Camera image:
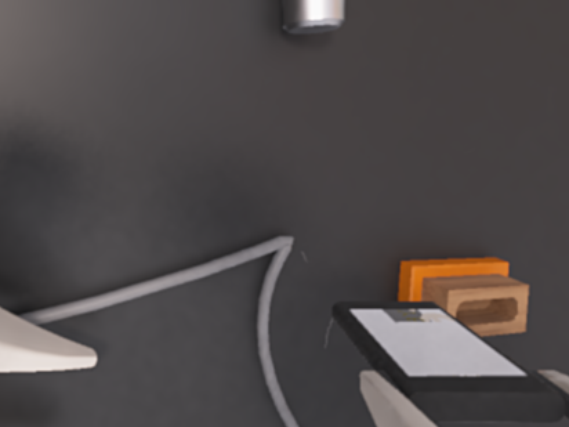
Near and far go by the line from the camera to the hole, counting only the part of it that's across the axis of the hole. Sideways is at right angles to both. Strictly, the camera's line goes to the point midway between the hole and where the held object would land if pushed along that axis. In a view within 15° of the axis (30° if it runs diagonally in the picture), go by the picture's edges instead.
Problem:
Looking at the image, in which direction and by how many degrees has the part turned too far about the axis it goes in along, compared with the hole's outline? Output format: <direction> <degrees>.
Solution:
counterclockwise 5
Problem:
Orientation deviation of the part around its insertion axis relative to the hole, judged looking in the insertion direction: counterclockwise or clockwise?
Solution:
counterclockwise
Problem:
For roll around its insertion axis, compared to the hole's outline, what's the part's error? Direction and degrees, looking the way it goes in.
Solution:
Counterclockwise 5°
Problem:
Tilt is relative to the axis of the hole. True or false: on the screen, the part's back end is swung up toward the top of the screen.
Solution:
False
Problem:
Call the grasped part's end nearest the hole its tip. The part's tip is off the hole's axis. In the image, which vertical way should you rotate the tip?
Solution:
Down
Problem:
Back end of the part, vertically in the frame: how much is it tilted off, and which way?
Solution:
7°, down
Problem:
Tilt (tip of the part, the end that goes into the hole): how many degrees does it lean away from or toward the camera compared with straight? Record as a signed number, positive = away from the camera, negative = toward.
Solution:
14°
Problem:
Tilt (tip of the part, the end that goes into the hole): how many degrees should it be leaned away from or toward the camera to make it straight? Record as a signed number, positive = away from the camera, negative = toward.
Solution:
-14°
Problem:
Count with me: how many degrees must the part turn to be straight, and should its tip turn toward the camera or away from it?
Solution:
14 degrees, toward the camera.
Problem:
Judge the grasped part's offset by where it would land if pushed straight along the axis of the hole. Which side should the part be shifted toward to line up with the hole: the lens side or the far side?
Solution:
the far side
